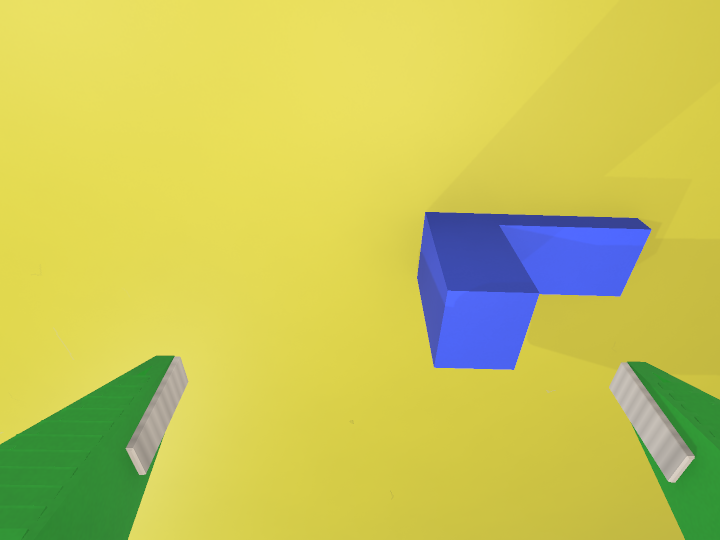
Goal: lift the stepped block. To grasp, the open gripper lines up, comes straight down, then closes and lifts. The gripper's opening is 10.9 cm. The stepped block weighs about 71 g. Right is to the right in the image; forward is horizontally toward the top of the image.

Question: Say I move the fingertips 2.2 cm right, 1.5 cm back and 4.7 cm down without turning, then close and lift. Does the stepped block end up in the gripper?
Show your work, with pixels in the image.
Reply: Open fingertips: (299, 302) and (594, 305)
Their height above the table: 4.1 cm
Way in: clear.
The fingers overlap it by 1.6 cm from their tips.
Width at the pads: 2.8 cm
Once gripped, the pads press on it head-on.
Weight: about 71 g
Center of mass: (494, 275), 1.2 cm horizontally from the middle of where it's gripped
The pads can hold that.
Answer: Yes
